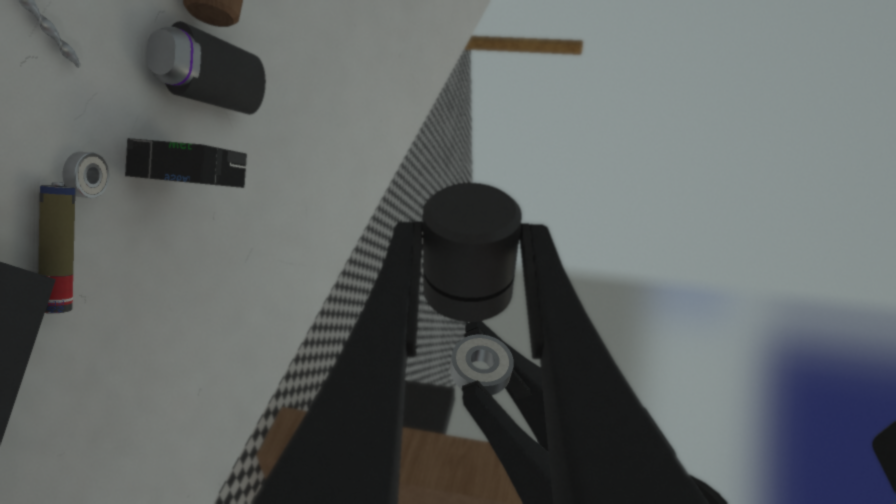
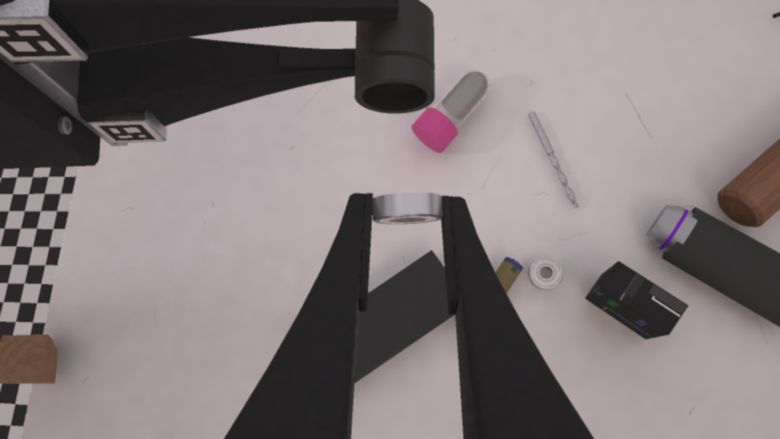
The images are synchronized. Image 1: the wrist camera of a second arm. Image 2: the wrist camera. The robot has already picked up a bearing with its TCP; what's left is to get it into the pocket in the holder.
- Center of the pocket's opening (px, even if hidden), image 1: (467, 289)
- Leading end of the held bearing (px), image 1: (482, 359)
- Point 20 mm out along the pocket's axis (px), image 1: (464, 345)
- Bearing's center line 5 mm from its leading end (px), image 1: (480, 370)
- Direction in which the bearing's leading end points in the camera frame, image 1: [0.10, -0.72, -0.69]
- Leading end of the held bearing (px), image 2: (406, 198)
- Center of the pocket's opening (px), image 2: (394, 97)
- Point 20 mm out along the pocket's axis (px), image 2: (394, 170)
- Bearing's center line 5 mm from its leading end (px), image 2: (407, 219)
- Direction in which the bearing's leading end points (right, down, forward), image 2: [-0.04, -0.99, 0.13]
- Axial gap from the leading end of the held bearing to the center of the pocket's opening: 29 mm
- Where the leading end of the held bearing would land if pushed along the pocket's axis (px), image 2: (406, 89)
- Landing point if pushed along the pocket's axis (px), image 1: (489, 281)
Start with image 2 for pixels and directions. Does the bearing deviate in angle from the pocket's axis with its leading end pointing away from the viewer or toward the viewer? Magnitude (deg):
5° toward
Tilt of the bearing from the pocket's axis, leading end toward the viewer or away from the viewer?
Toward
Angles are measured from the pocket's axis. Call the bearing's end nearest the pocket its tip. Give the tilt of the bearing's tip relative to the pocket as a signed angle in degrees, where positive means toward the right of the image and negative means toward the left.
-3°
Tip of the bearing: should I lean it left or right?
Right.
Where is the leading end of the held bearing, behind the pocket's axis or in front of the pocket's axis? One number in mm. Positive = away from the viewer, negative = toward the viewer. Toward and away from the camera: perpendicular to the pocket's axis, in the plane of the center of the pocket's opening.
-5
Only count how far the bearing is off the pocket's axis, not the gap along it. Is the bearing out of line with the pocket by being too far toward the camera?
Yes
